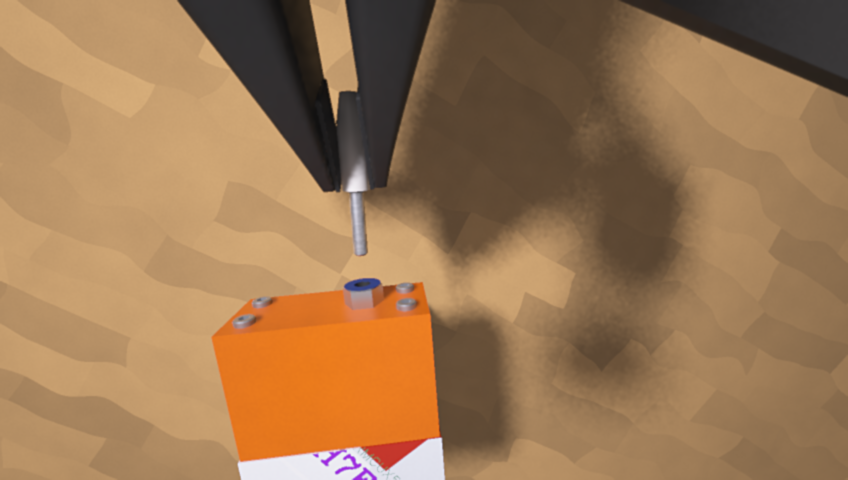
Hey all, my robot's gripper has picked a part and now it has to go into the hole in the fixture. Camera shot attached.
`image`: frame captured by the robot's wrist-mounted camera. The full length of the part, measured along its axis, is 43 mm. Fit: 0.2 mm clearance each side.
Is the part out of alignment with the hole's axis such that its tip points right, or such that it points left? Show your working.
Tip at (361, 254)
30 mm back along its center line: (352, 143)
If it were straight, that would be at (347, 144)
The difference has a component of 4.6 px right
At about 3.91 px/mm, that's 4.6 / 3.91 = 1.2 mm
Its rear end leans asin(1.2 / 30) = 2° that way, so its tip points left
Answer: Left
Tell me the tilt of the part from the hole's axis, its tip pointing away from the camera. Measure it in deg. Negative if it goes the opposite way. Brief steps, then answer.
If it were straight, the part would be seen about 76° from end-on
It's seen about 75° from end-on
Its rear end leans 76 - 75 = 1° toward the camera, so its tip points away from the camera
Answer: 1
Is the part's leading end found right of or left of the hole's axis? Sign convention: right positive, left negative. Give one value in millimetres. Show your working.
Tip at (361, 254), hole at (362, 284)
Gap along the axis ≈ 6.6 mm
Pushed straight in, it lands at (363, 277)
Its miss has a component of 2.1 px right
Scale that way ≈ 3.69 px/mm
Offset = 2.1 / 3.69 = 0.6 mm
Answer: 0.6
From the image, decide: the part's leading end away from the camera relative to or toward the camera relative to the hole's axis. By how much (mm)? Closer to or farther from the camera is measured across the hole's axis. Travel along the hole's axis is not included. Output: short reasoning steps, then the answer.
Tip at (361, 254), hole at (362, 284)
Gap along the axis ≈ 6.6 mm
Pushed straight in, it lands at (363, 277)
Its miss has a component of 6.4 px away from the camera
Scale that way ≈ 1.15 px/mm
Offset = 6.4 / 1.15 = 5.6 mm
Answer: Away, 5.6 mm
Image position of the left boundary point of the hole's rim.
(354, 285)
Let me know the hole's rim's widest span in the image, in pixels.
17 px
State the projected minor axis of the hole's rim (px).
5 px
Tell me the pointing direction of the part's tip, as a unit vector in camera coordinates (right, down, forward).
[0.03, 0.97, 0.23]
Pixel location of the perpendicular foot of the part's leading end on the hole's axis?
(359, 260)
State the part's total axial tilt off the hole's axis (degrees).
2 degrees
